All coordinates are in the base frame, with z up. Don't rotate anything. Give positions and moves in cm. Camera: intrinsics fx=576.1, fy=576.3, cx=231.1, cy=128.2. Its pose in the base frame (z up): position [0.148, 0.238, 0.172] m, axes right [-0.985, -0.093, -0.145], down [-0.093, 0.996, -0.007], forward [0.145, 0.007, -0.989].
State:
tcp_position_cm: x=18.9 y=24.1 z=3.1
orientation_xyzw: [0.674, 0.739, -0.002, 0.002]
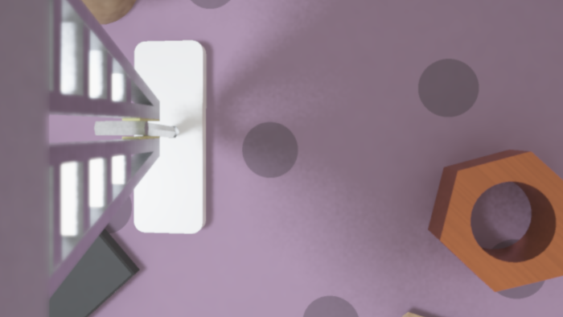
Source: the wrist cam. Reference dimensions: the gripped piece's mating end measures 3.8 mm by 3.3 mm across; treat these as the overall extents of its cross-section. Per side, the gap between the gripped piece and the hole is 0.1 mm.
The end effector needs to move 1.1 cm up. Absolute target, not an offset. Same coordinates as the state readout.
x=18.9 y=24.1 z=4.2
